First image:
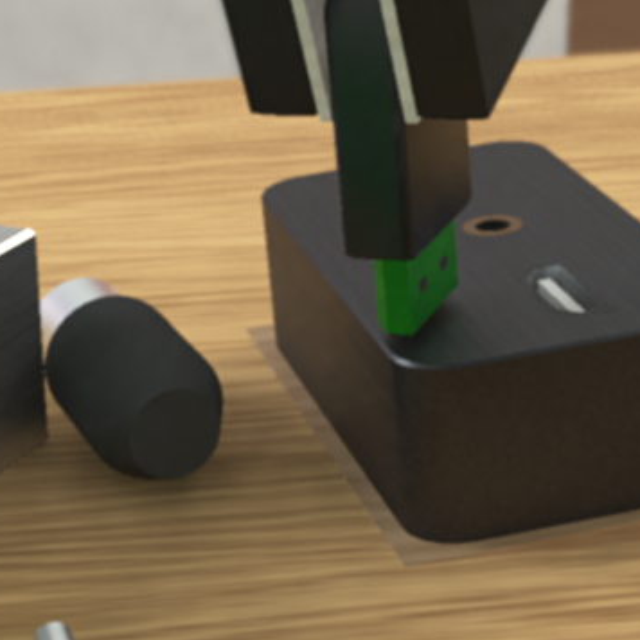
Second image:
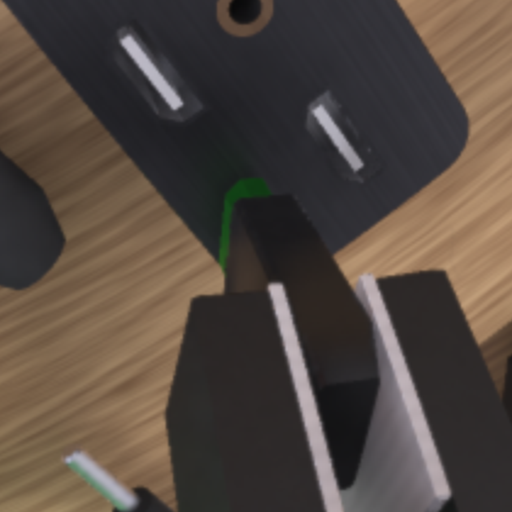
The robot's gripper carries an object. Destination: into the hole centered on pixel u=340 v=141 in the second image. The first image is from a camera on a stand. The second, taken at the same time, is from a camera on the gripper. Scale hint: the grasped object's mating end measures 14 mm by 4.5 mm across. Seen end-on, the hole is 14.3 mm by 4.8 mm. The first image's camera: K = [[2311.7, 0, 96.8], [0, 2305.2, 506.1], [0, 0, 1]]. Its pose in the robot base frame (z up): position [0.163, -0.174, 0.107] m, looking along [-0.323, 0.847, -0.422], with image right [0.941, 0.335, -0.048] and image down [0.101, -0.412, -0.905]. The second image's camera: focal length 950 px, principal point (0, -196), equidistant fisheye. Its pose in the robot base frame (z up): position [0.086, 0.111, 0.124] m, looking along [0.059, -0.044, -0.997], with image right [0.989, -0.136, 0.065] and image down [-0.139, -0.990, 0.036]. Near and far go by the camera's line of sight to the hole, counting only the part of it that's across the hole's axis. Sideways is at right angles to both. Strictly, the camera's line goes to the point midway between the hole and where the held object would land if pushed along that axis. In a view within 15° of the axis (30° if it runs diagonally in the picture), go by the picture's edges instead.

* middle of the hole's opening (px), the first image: (561, 289)
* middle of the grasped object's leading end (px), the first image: (415, 310)
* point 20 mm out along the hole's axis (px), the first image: (553, 107)
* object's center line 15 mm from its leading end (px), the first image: (405, 174)
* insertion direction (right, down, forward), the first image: [0.13, 0.89, 0.43]
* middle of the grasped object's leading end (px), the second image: (239, 226)
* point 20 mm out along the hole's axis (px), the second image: (401, 217)
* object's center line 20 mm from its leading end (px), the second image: (281, 317)
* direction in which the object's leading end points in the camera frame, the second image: [0.00, -0.08, 1.00]
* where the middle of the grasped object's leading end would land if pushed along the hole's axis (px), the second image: (237, 222)
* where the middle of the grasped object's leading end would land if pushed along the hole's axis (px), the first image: (416, 319)

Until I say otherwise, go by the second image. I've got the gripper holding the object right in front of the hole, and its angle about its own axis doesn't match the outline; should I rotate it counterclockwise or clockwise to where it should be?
Rotate it 37° counterclockwise.

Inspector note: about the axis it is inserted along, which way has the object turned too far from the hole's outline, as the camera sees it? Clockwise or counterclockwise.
clockwise

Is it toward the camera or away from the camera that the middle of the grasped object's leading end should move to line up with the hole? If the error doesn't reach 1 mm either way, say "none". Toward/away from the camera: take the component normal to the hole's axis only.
toward

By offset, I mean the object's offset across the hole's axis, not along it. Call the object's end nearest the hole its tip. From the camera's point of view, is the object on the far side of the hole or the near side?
The far side

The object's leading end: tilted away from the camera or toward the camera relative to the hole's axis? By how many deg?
0 degrees
